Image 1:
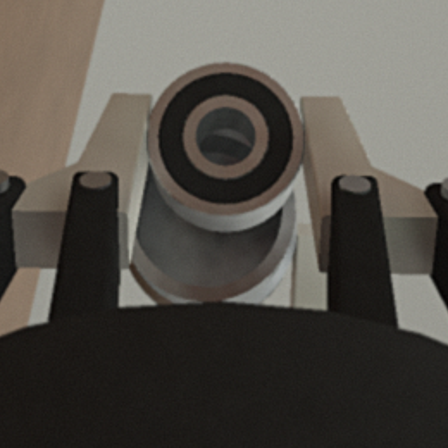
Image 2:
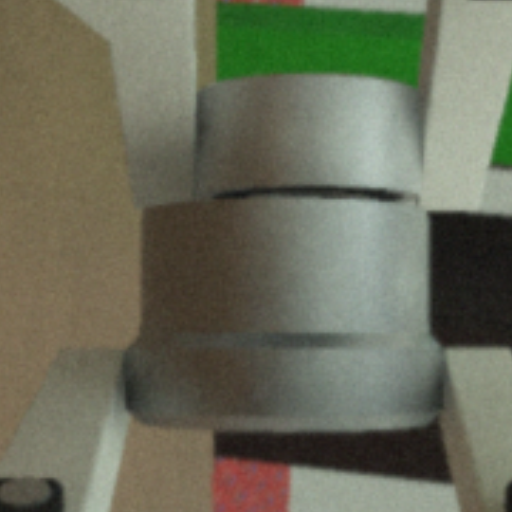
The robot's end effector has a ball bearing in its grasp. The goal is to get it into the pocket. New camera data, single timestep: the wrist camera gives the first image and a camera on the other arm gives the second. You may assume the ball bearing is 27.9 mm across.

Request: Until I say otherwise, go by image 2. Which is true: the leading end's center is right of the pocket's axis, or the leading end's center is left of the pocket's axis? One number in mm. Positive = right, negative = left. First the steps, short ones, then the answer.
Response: Leading end at (307, 198), pocket at (284, 212)
Gap along the axis ≈ 2.7 mm
Pushed straight in, it lands at (307, 219)
Its miss has a component of 23.3 px right
Scale that way ≈ 8.35 px/mm
Offset = 23.3 / 8.35 = 2.8 mm
Final answer: 2.8
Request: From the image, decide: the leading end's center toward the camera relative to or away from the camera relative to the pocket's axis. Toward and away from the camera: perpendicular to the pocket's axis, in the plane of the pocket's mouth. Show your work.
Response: Leading end at (307, 198), pocket at (284, 212)
Gap along the axis ≈ 2.7 mm
Pushed straight in, it lands at (307, 219)
Its miss has a component of 7.0 px away from the camera
Scale that way ≈ 0.76 px/mm
Offset = 7.0 / 0.76 = 9.2 mm
Final answer: Away
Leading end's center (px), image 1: (225, 155)
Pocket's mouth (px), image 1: (207, 207)
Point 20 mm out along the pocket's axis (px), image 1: (205, 181)
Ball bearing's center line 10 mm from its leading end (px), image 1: (225, 140)
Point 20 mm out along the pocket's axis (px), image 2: (284, 44)
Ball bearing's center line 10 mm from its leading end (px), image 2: (307, 118)
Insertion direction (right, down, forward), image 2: [0.00, 0.99, -0.12]
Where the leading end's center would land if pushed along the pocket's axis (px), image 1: (225, 159)
